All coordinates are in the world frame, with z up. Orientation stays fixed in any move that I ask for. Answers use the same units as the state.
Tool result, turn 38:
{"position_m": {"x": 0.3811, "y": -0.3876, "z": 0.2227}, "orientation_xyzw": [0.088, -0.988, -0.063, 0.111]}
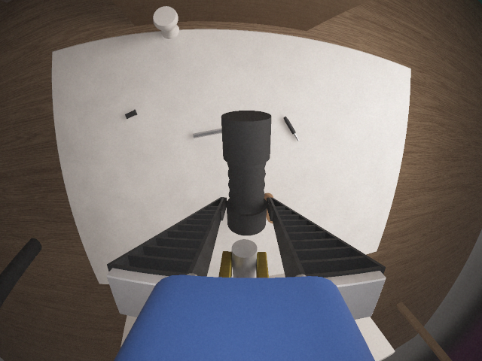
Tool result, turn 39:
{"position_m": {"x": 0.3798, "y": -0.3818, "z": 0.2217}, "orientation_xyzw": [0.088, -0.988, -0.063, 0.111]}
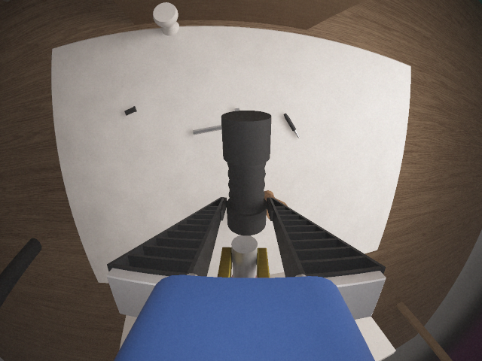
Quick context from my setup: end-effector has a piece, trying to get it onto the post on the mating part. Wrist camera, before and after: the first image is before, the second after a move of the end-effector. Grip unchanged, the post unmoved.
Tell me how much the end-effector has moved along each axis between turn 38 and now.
{"x": -0.0013, "y": 0.0058, "z": -0.0010}
